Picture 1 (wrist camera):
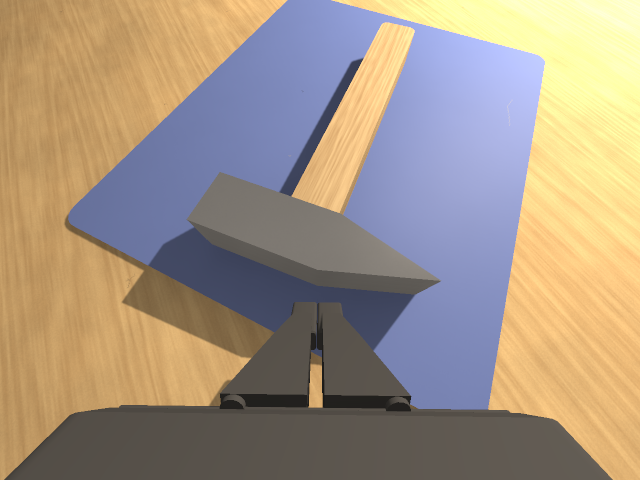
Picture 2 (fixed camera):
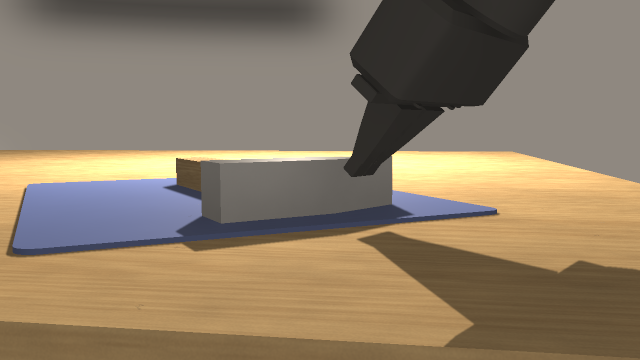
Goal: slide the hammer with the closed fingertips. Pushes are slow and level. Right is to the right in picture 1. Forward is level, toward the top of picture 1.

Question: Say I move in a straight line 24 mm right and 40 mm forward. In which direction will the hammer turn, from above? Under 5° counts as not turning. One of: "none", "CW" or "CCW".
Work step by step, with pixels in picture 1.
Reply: The push goes from (317, 310) to (363, 228).
In picture 1, it goes mostly up.
The center of mass is at (302, 223). Projected to the push's height, it's at (301, 215).
The push's line passes right of the center of mass.
Pushing up, right of the center of mass, turns it counterclockwise.
Answer: CCW

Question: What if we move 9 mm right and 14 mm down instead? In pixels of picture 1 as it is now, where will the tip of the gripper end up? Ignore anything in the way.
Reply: (334, 313)

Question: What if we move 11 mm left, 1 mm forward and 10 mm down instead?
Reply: (295, 309)

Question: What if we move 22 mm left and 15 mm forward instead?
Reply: (270, 276)
